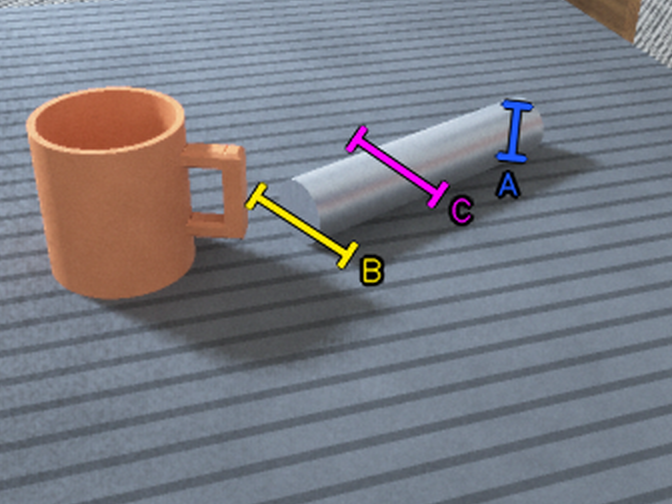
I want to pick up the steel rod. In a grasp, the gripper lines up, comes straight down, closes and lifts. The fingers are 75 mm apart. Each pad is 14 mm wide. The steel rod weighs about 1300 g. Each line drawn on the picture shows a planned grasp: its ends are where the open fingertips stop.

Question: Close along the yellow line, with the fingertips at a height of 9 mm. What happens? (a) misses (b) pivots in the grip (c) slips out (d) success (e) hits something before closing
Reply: b
